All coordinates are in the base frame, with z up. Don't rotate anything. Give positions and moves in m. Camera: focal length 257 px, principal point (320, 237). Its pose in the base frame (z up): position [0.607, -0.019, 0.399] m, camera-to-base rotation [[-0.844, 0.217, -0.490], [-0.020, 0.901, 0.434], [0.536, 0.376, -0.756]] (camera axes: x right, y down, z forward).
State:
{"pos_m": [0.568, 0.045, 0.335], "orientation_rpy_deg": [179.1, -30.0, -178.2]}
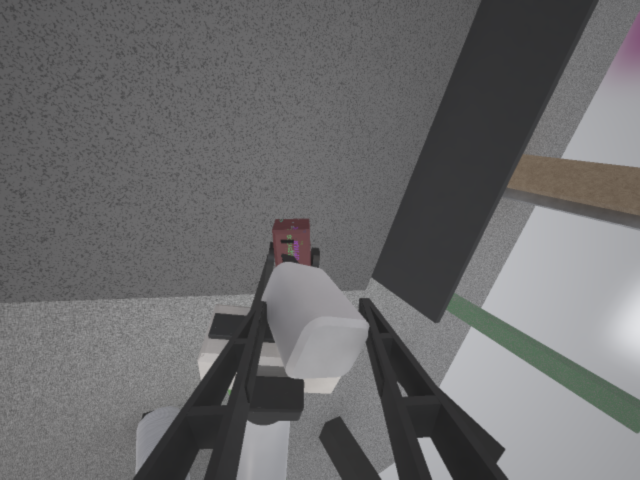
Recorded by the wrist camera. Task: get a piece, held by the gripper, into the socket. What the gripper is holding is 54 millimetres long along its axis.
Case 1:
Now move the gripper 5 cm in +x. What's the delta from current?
[0.050, 0.000, 0.000]
